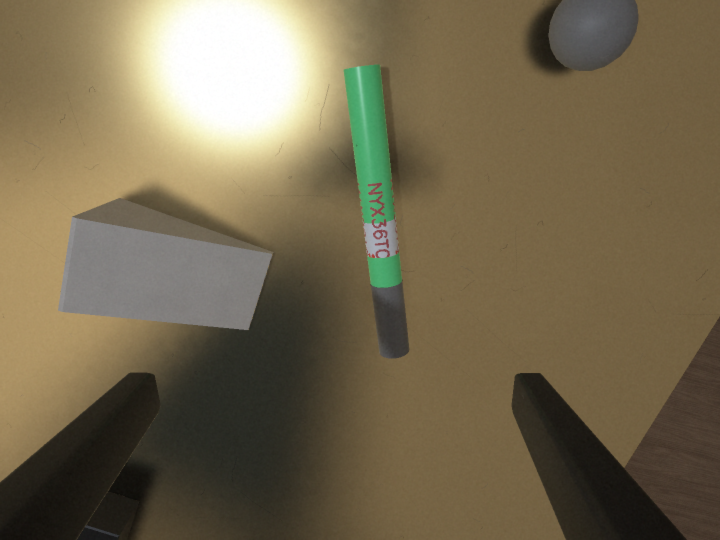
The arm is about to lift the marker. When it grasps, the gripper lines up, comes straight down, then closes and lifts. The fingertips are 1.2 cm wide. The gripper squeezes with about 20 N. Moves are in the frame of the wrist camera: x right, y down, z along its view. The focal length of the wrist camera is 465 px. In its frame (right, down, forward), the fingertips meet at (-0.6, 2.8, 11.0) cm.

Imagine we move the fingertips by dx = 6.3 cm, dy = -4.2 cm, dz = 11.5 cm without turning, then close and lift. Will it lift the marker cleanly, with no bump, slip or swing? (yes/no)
no
